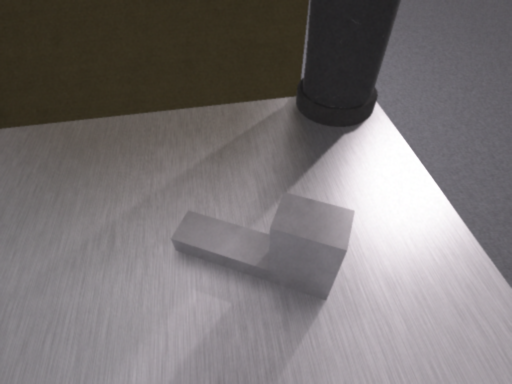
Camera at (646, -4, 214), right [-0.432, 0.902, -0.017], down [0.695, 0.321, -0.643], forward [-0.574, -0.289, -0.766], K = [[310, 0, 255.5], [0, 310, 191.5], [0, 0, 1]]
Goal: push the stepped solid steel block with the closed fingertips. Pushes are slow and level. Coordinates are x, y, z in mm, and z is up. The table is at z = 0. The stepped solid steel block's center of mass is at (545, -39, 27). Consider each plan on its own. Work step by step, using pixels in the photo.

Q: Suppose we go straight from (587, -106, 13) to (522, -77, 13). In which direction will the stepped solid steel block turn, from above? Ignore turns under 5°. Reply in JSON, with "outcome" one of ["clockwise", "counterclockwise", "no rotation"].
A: Center of mass: (278, 247)
Path: (166, 270) to (245, 215)
Looking along the push, its line passes 44 mm left of the center of mass.
Pushing on the left turns it clockwise.
Answer: {"outcome": "clockwise"}

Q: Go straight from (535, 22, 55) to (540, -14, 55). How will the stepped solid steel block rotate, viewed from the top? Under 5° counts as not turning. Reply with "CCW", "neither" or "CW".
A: Center of mass: (278, 247)
Path: (384, 248) to (321, 233)
Looking along the push, its line passes 1 mm right of the center of mass.
That leaves almost no lever to turn it.
Answer: neither

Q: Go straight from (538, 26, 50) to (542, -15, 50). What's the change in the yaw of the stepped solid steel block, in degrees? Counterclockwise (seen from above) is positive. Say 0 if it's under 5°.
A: Center of mass: (278, 247)
Path: (388, 260) to (318, 240)
The line of the push goes through the center of mass.
That leaves almost no lever to turn it.
Answer: 0
